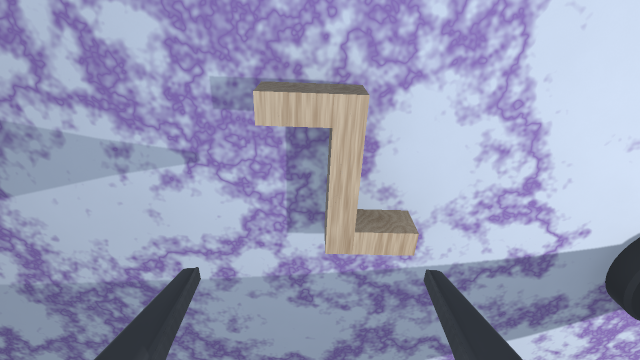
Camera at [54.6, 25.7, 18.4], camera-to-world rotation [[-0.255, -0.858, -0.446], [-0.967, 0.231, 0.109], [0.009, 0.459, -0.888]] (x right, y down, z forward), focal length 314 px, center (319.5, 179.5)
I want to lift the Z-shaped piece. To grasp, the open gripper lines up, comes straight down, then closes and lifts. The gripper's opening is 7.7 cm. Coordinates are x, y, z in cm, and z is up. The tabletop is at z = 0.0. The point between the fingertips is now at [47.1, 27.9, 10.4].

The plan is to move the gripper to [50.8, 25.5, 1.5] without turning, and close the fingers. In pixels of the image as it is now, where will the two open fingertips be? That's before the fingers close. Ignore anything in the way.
[266, 94] and [410, 96]

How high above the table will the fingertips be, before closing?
1.5 cm

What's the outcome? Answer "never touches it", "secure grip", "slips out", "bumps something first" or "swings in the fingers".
bumps something first

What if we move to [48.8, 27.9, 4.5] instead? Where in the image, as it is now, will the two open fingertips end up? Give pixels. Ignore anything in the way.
[225, 160] and [384, 163]

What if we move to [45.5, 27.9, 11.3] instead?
[210, 328] and [438, 330]

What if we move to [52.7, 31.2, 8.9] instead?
[43, 132] and [288, 136]

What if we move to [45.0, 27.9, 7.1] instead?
[242, 255] and [408, 257]
